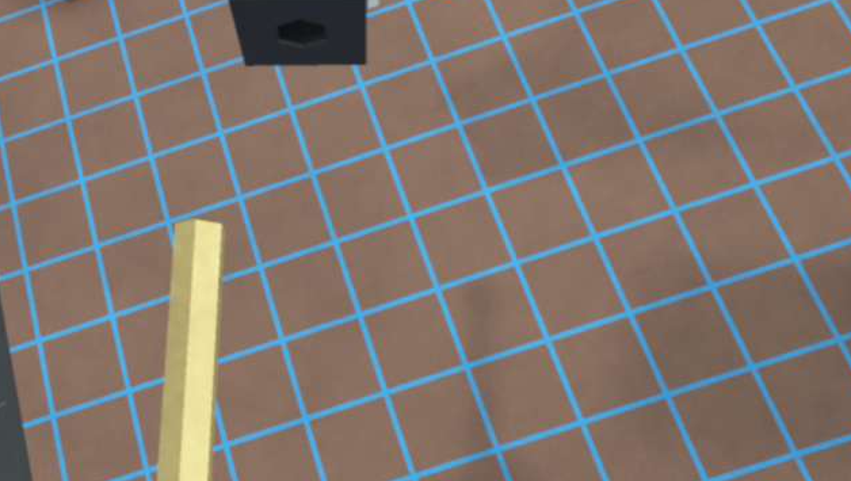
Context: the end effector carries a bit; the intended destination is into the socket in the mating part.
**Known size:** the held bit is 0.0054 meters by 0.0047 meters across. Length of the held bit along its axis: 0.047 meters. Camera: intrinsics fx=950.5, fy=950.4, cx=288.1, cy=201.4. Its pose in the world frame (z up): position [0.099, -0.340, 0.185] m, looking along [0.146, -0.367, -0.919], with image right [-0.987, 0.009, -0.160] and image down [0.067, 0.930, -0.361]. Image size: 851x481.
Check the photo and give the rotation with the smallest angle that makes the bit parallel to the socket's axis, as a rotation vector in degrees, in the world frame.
[0, 0, 0]
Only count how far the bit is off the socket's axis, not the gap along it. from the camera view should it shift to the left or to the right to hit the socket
to the right
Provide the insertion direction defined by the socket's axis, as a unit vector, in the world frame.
[-0.04, -1.00, 0.05]
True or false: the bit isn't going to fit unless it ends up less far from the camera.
True
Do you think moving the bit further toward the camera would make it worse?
No
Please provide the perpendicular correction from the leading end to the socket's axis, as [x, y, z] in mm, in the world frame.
[-9.6, 0.3, -1.3]
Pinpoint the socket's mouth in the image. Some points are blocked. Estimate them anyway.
(301, 34)
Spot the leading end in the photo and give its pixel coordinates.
(200, 224)
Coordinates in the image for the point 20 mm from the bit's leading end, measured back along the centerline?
(188, 427)
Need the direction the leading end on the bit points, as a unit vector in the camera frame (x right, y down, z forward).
[0.03, -0.95, 0.32]
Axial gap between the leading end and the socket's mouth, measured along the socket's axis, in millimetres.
21.7 mm
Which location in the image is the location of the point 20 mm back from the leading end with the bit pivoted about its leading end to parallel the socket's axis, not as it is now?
(188, 427)
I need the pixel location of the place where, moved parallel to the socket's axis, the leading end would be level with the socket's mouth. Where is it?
(211, 33)
